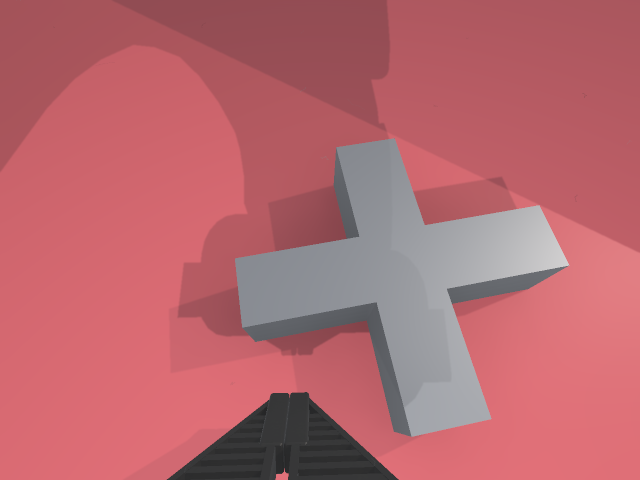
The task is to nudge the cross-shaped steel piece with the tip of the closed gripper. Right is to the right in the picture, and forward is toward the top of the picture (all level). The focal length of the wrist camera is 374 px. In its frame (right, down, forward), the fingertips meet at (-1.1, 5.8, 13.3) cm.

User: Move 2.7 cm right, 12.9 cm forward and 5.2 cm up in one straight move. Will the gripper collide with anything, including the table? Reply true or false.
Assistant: false

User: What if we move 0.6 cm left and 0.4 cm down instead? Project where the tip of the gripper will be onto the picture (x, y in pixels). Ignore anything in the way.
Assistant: (273, 404)

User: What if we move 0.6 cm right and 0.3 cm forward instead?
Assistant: (307, 395)

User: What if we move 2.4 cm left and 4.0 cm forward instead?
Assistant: (232, 296)

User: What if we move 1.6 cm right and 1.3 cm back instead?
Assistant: (335, 447)

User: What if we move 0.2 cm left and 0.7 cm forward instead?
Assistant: (286, 383)
